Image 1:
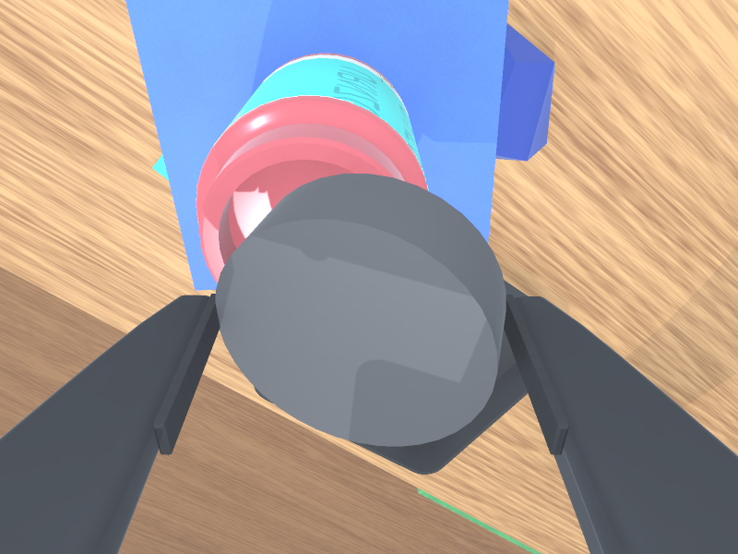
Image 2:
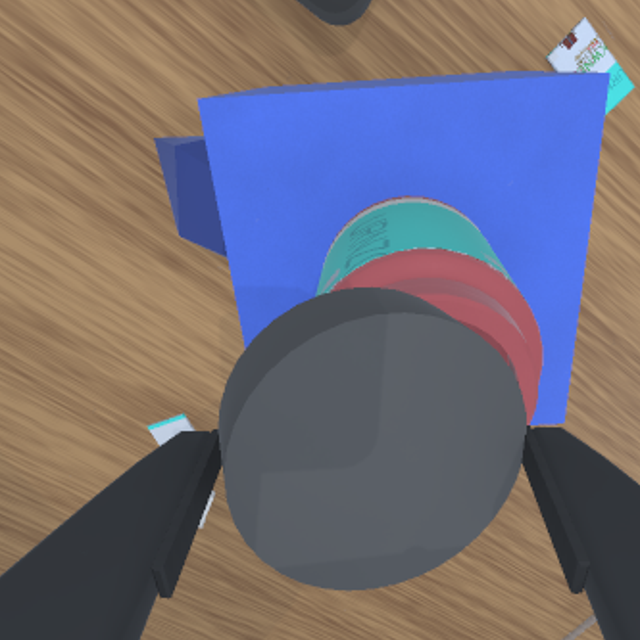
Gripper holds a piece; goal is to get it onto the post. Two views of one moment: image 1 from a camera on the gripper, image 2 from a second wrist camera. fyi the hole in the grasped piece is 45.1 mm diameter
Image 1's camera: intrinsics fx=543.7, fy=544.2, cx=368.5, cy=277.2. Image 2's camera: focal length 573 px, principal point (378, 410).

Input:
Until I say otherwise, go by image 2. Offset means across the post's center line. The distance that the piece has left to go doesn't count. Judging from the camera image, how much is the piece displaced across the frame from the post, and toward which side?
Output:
12.9 mm toward the left
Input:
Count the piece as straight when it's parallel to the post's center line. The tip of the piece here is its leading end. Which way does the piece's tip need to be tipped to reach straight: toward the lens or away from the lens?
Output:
Toward the lens, by 4.1°.
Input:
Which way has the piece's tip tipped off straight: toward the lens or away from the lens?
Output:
Away from the lens, by 4.1°.
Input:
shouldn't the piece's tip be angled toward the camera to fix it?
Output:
yes
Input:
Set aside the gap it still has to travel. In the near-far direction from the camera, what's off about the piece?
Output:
It's too near the camera.
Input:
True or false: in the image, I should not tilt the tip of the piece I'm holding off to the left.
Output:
True
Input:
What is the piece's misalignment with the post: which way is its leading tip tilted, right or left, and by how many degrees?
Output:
Left, 17.1 degrees
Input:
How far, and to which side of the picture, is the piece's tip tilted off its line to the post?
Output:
17.1° to the left
